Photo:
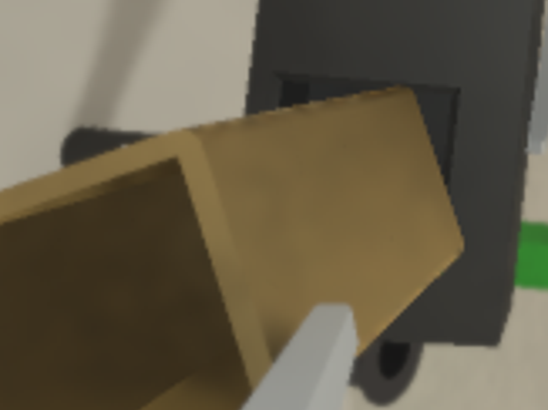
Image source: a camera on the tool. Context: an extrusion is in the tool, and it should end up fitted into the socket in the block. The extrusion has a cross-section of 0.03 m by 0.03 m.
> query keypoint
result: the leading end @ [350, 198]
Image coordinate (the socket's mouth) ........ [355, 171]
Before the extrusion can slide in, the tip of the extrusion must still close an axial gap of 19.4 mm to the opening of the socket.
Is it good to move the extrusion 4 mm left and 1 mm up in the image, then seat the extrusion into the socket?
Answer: No. Tilt the extrusion's back end 4 degrees right, pivoting on its leading end. Twist it 25 degrees clockwise, as seen from its back end. Then make that move, and push it straight in.
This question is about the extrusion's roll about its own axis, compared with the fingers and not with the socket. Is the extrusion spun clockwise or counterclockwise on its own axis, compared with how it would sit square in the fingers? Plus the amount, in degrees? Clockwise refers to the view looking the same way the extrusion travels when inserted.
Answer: Counterclockwise, 19 degrees
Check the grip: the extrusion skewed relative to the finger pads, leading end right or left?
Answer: Left
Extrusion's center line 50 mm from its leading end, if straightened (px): [243, 279]
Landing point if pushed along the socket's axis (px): [377, 178]
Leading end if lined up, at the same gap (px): [326, 191]
